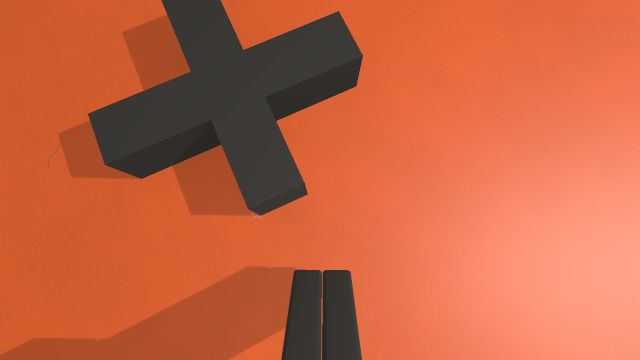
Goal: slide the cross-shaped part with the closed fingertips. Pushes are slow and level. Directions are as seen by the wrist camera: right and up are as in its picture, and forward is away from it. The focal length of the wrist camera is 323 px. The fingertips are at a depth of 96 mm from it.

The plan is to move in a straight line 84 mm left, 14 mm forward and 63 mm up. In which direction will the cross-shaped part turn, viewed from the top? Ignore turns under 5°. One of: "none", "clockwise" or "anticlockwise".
clockwise

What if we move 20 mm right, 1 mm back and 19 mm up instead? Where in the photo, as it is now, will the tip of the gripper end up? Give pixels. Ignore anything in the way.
(391, 227)

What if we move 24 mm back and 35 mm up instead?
(322, 172)
